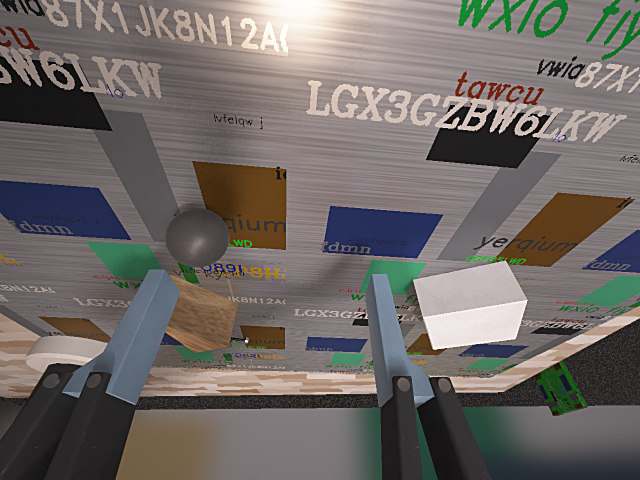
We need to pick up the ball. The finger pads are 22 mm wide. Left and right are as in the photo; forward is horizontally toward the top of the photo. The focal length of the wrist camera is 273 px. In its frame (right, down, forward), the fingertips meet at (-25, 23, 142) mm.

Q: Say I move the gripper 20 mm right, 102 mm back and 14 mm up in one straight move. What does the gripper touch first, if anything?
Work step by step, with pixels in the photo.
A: Path of the gripper's tip: (271, 283) to (313, 371)
Height above the table: 30 mm to 45 mm
Nothing is in the way.
Answer: Nothing
